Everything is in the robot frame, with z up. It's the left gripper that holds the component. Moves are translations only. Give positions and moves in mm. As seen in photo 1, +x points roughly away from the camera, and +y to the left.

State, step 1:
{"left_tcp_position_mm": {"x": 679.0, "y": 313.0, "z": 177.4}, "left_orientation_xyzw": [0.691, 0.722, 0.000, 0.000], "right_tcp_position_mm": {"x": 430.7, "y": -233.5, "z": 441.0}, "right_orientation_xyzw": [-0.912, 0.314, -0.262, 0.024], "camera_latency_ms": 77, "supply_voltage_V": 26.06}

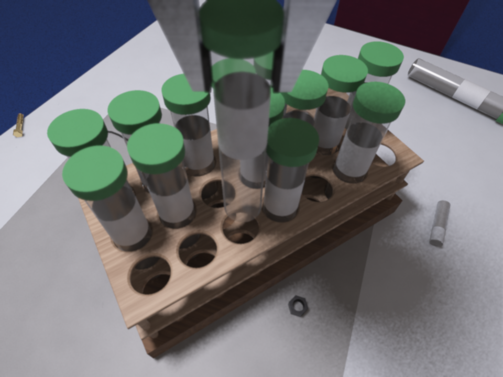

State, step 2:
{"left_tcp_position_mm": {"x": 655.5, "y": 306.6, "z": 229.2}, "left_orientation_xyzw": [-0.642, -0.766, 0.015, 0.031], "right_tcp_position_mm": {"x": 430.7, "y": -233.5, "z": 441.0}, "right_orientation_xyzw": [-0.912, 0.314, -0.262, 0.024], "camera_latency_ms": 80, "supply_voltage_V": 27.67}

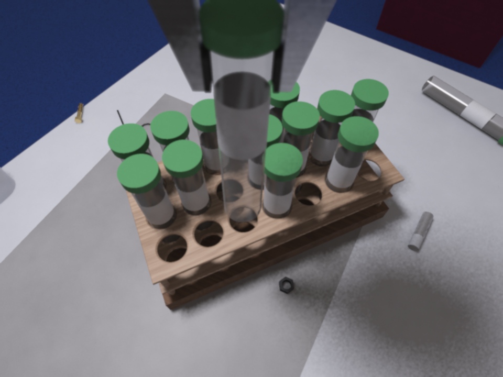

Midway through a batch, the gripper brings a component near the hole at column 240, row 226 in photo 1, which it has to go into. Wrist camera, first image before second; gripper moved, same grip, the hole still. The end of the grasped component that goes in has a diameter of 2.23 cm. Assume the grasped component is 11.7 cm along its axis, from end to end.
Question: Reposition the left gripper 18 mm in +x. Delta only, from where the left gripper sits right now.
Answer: {"x": 18.0, "y": 0.0, "z": 0.0}
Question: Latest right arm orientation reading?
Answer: [-0.912, 0.314, -0.262, 0.024]
